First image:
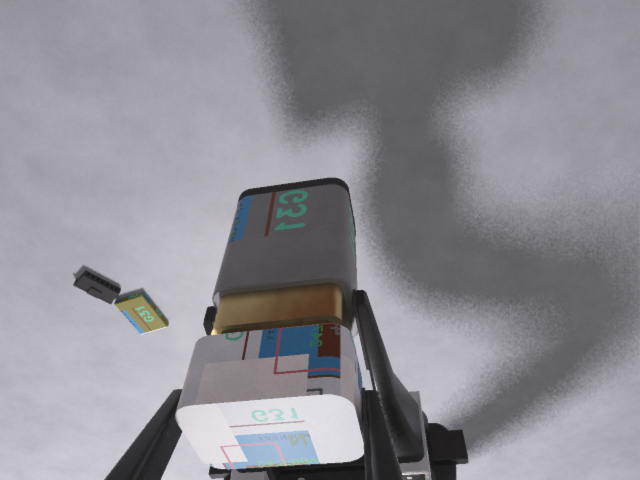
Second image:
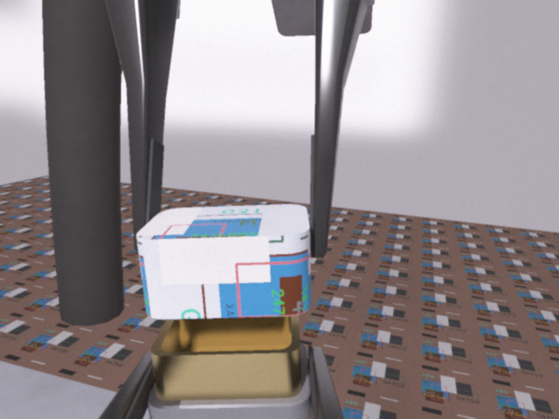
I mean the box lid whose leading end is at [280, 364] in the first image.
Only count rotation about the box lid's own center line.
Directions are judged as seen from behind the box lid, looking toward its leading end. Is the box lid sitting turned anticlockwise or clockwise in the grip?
Anticlockwise

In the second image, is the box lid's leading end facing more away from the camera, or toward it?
Away

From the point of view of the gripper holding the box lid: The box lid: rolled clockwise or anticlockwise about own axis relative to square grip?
Anticlockwise

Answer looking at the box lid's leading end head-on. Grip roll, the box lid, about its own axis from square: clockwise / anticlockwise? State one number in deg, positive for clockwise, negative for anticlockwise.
8
